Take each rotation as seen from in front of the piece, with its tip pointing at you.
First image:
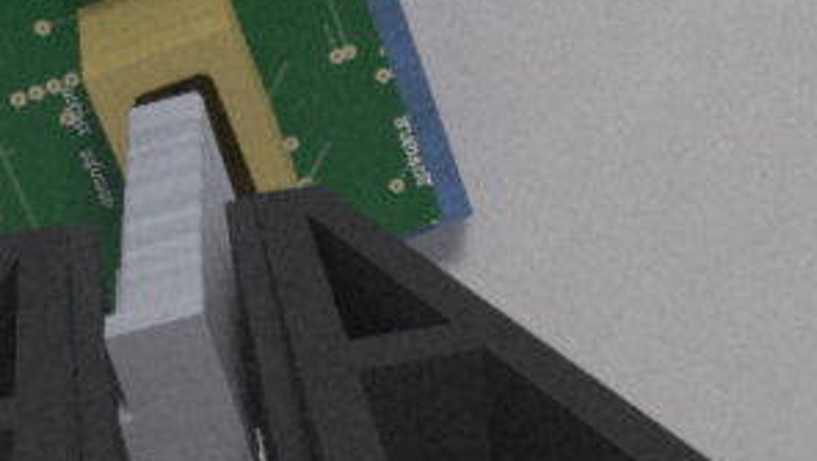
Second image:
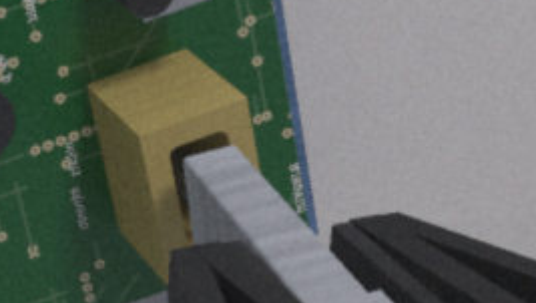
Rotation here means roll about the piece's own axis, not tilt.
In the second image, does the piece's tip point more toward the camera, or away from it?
Away

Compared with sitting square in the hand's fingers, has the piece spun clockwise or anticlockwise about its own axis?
Clockwise
